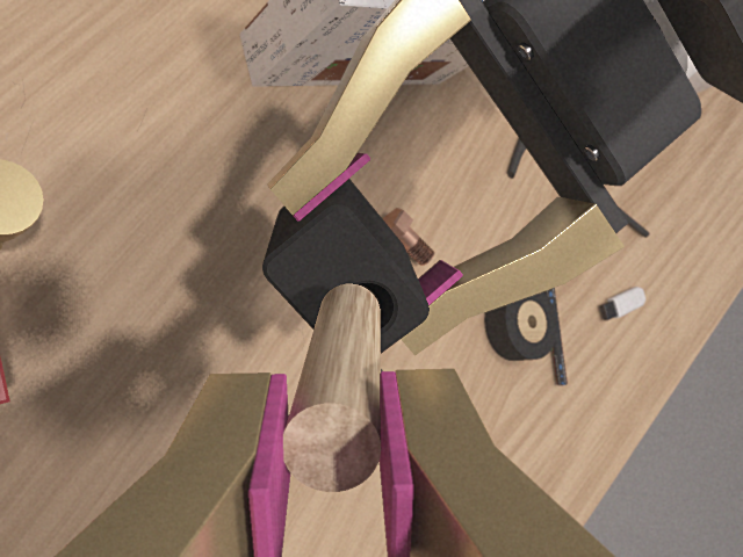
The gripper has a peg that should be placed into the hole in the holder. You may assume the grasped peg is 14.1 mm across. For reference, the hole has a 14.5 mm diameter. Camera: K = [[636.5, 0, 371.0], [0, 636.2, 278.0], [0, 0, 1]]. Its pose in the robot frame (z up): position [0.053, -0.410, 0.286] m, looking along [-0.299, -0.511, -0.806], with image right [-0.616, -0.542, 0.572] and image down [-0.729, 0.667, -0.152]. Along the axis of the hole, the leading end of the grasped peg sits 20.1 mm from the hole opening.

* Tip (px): (350, 312)
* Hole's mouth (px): (367, 309)
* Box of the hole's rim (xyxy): [340, 284, 394, 334]
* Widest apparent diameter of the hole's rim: 54 px
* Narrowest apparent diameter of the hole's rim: 50 px
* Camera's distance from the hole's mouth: 17.0 cm
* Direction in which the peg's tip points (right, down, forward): [0.01, -0.26, 0.96]
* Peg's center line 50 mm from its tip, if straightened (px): (361, 432)
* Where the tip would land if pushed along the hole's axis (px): (347, 283)

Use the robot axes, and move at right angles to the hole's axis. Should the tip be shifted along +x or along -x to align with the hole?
-x

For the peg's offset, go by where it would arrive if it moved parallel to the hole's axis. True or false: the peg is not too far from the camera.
True

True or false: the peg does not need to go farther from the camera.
False

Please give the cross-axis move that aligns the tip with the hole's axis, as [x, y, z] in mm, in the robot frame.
[-9.1, 0.4, -0.3]

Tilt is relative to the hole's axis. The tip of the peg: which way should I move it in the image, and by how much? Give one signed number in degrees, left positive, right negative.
4°

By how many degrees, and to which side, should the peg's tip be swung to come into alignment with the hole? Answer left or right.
4 degrees, left

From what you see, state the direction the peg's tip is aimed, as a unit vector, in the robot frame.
[-0.10, -0.68, -0.73]

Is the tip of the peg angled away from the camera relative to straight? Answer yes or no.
yes
